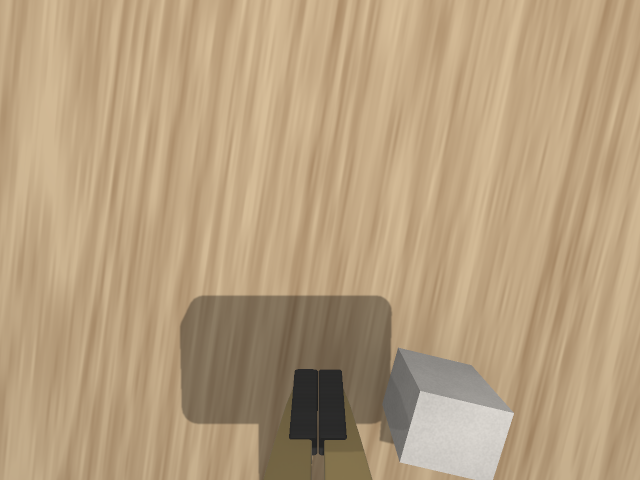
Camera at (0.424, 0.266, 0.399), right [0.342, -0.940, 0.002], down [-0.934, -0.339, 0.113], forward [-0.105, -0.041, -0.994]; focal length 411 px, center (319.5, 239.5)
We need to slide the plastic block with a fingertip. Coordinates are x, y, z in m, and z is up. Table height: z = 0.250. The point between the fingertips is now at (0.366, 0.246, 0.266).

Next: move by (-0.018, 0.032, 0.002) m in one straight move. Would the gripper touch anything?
No
